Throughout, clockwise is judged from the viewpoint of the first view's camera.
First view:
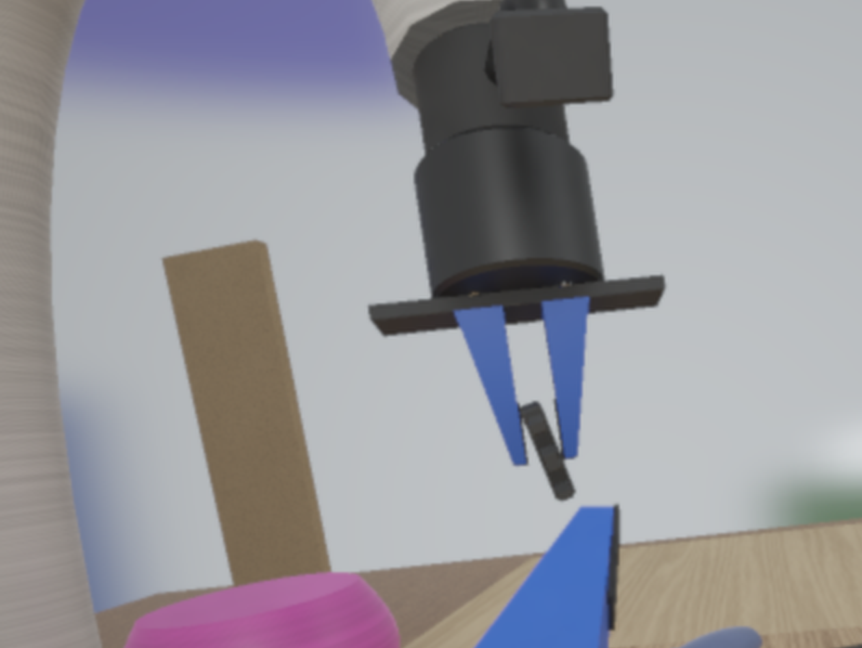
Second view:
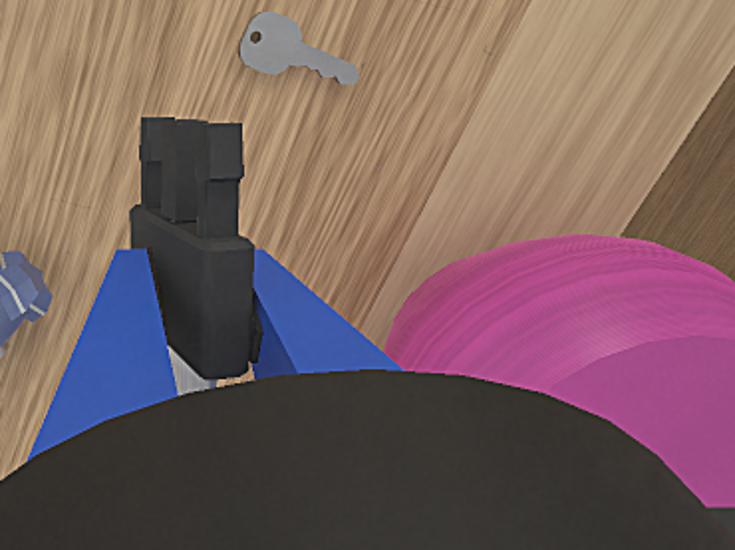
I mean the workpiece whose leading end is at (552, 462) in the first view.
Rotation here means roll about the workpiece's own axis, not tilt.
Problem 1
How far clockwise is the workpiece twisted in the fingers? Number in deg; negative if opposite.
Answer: -14
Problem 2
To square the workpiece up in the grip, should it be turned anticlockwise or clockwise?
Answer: clockwise
